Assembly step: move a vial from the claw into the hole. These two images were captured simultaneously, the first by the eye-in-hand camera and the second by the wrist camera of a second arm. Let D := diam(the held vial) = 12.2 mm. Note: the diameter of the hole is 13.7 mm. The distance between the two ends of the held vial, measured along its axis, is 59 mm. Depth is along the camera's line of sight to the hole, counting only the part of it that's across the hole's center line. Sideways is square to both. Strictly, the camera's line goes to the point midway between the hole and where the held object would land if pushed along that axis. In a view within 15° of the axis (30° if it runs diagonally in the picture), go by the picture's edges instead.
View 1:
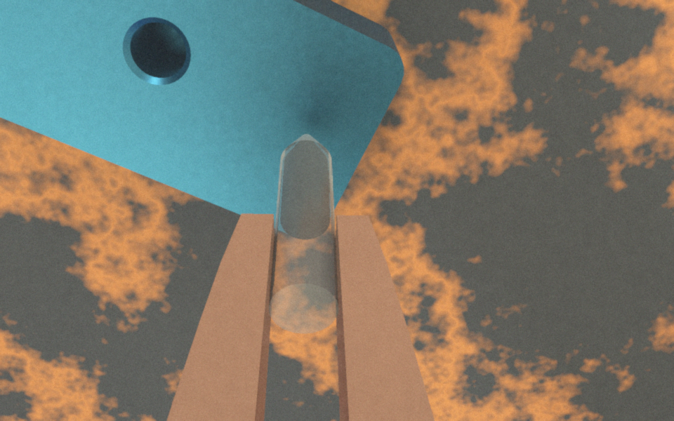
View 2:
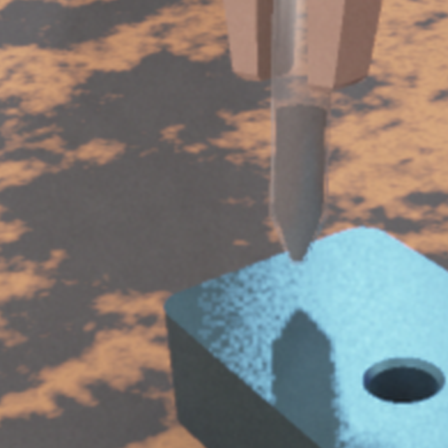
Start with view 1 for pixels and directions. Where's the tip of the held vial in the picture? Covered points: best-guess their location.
(306, 139)
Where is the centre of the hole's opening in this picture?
(156, 51)
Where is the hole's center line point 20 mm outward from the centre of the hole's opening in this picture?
(134, 72)
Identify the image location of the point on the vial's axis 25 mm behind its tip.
(305, 196)
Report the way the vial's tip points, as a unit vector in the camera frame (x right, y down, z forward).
[-0.03, -0.59, 0.81]
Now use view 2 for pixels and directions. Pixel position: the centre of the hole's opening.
(403, 379)
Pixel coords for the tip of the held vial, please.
(297, 263)
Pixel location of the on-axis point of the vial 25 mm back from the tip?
(300, 150)
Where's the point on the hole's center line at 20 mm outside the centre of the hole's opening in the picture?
(402, 291)
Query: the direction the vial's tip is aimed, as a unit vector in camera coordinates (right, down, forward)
[0.00, 0.91, 0.42]
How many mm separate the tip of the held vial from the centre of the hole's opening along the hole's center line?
6.8 mm
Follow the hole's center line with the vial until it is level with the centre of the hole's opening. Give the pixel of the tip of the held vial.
(299, 290)
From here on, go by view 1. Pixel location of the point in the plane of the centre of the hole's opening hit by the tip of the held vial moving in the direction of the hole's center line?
(307, 130)
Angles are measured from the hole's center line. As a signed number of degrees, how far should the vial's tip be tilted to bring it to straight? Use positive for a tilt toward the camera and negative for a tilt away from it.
-8°
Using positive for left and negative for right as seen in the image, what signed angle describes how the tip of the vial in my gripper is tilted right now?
6°
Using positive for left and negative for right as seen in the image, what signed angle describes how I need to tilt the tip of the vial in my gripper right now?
-6°
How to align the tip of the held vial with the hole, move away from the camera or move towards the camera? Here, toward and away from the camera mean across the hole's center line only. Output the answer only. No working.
Towards
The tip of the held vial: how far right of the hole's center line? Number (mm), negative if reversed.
41.6
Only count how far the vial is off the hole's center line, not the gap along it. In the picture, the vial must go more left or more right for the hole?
More left
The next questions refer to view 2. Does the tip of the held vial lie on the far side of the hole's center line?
Yes
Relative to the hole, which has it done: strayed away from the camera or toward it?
away
